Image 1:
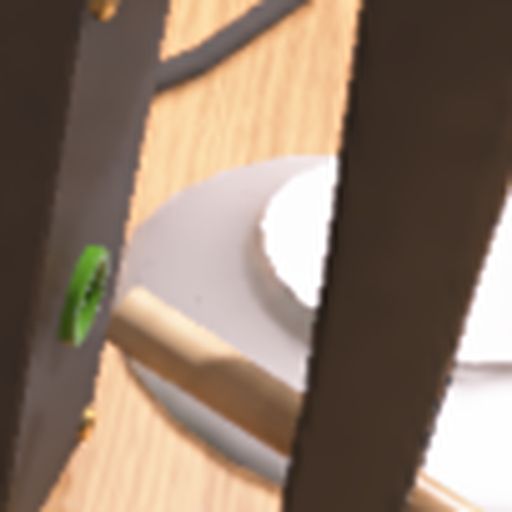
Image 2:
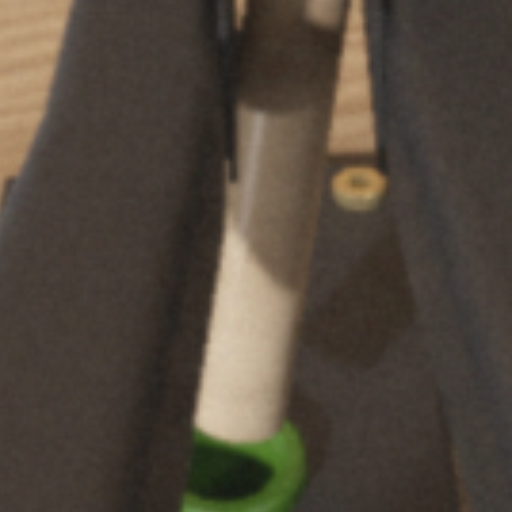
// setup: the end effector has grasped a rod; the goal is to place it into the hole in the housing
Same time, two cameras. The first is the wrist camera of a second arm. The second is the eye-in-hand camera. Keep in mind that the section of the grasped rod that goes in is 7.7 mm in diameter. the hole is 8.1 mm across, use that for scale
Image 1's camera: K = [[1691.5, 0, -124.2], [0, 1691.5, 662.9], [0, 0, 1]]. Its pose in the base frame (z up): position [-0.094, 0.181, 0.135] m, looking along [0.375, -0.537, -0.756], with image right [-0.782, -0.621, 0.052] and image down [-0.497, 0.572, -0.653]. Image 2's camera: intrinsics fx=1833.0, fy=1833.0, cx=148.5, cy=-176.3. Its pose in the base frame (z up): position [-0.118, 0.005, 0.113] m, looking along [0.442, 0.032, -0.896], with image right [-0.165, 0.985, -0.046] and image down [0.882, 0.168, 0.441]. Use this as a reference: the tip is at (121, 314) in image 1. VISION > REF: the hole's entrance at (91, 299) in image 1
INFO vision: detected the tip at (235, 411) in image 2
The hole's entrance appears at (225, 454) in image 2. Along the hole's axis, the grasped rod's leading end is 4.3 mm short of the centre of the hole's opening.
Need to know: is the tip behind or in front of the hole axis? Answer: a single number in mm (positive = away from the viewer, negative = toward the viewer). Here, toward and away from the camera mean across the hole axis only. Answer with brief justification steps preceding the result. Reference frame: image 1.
Image 1: tip at (121, 314), hole at (91, 299)
Image 2: tip at (235, 411), hole at (225, 454)
Let g be the gap along the axis, d the offset away from image 1's camera, and s the offset downward in image 1
s ≈ 0.7 mm
In image 1 it looks 4.1 mm out along the axis: 0.98 g + 0.19 d = 4.1
In image 2 it looks 1.1 mm across the axis (right is positive): -0.75 d + 0.66 s = 1.1
Solving: g = 4.3 mm, d = -0.9 mm
=> -0.9

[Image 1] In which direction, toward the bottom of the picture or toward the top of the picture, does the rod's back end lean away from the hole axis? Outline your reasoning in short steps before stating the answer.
Tip at (121, 314)
30 mm back along its center line: (324, 446)
If it were straight, that would be at (355, 387)
The difference has a component of 64.9 px toward the bottom of the picture
At about 8.48 px/mm, that's 64.9 / 8.48 = 7.7 mm
Its back end leans asin(7.7 / 30) = 15° that way, so its tip points toward the top of the picture
=> Down

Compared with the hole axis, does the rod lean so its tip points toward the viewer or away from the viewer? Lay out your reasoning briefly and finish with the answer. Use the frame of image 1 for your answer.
If it were straight, the rod would be seen about 80° from end-on
It's seen about 78° from end-on
Its back end leans 80 - 78 = 2° toward the viewer, so its tip points away from the viewer
=> Away

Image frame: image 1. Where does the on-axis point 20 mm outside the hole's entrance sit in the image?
(244, 347)

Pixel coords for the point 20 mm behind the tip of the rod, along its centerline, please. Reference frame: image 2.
(270, 178)

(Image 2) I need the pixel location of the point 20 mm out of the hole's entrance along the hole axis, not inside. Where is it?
(208, 251)

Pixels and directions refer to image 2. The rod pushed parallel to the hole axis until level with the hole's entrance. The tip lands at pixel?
(239, 453)

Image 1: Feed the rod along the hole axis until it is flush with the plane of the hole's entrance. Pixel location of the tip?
(88, 304)
